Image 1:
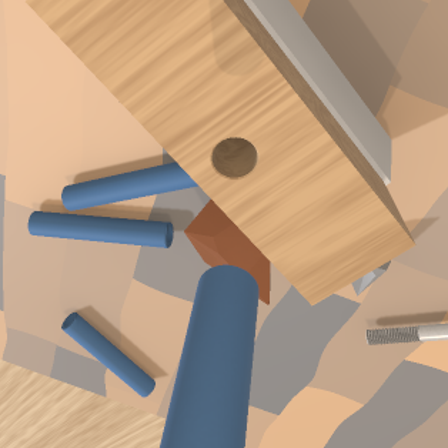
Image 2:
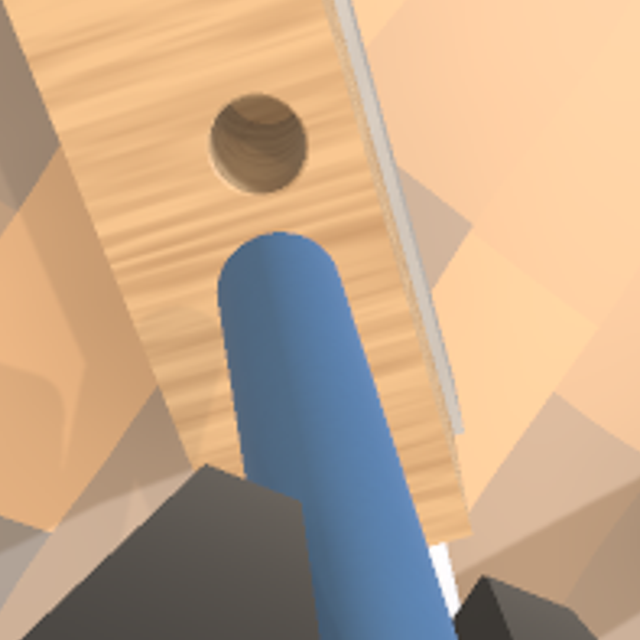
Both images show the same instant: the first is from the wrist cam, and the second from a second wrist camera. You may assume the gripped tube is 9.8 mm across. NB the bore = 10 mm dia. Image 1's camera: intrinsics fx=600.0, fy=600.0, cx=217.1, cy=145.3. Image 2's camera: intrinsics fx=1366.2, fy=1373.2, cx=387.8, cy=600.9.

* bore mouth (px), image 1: x=234, y=158
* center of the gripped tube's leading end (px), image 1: x=228, y=289
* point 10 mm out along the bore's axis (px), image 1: x=236, y=182
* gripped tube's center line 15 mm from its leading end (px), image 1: x=216, y=362
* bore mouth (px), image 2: x=257, y=146
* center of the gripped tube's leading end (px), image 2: x=279, y=291
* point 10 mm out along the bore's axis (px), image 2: x=254, y=176
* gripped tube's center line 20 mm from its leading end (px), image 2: x=310, y=421
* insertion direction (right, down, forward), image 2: [-0.05, -0.56, 0.83]
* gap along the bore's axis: 41 mm
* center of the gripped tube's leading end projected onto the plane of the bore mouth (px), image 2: x=286, y=143
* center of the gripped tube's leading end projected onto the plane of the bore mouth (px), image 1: x=222, y=164
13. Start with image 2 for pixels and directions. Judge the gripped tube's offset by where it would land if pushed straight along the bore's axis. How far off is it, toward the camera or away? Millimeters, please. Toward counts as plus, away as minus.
+1 mm
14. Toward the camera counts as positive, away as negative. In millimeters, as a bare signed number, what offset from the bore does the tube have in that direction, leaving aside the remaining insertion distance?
1
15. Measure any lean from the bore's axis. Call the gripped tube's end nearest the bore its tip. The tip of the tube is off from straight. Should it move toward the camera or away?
away
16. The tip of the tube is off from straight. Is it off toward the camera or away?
toward
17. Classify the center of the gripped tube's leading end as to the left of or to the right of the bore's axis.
right
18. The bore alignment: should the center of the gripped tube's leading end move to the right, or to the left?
left
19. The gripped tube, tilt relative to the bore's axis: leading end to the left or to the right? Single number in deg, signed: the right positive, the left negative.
-7
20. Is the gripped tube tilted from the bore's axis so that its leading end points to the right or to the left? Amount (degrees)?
left, 7°
